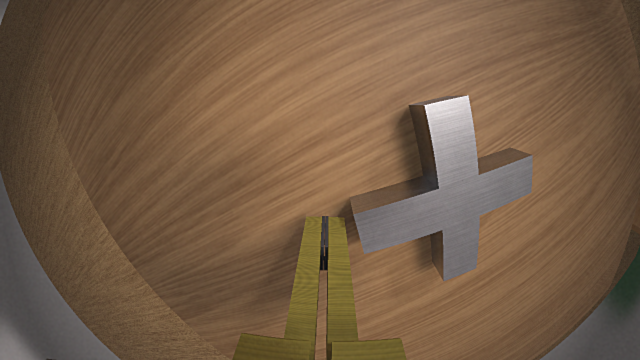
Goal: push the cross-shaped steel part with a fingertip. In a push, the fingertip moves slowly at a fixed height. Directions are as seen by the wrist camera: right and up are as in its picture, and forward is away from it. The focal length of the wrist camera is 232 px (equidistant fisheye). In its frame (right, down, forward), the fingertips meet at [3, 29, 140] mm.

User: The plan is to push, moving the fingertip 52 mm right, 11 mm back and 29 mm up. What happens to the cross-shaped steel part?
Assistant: It slides, and turns clockwise by about 20° (seen from above).

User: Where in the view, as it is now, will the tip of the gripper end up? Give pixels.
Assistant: [413, 178]

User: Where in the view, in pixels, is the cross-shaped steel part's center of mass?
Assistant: [451, 195]
